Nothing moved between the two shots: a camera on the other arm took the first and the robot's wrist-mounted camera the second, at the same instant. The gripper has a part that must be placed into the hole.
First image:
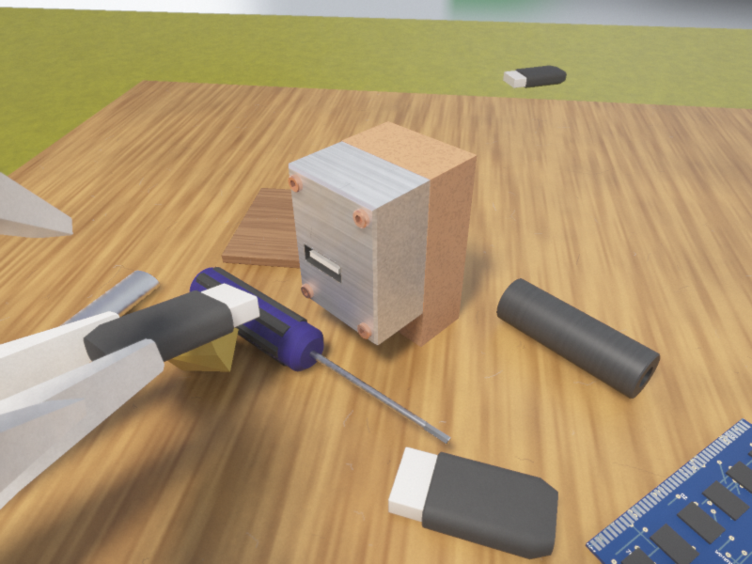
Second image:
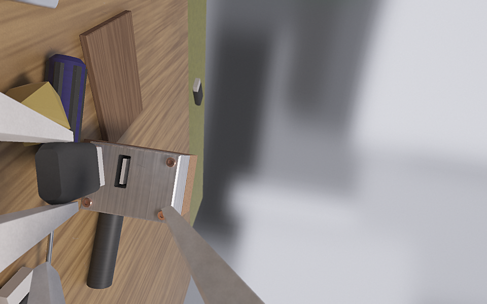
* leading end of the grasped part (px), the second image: (96, 166)
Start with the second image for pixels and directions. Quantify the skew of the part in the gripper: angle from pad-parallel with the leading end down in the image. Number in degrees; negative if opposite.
-2
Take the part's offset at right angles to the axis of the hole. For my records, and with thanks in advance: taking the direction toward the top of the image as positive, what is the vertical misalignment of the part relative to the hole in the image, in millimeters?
+4.3 mm
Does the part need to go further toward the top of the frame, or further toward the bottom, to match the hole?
Further toward the bottom
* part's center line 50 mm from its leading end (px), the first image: (104, 353)
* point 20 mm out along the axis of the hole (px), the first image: (282, 286)
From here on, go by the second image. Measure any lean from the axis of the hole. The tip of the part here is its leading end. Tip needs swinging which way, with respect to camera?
Toward the camera.
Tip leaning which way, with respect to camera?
Away from the camera.
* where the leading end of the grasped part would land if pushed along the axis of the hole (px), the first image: (315, 259)
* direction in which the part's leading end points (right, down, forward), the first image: [0.69, -0.32, 0.65]
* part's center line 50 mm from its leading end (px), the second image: (50, 174)
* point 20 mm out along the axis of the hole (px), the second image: (108, 172)
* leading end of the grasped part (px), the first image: (241, 299)
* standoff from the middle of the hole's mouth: 35.1 mm
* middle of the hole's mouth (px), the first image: (322, 263)
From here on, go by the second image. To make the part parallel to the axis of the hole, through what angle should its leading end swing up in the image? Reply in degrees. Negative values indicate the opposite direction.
-3
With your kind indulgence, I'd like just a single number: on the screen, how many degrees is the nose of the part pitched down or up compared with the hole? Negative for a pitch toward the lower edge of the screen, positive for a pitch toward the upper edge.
+3°
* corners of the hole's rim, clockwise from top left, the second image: (119, 154), (131, 156), (125, 188), (113, 186)
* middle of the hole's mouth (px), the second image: (122, 171)
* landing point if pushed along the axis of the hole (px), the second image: (123, 164)
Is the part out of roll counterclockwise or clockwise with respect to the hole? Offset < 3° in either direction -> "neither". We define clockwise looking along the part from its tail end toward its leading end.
counterclockwise
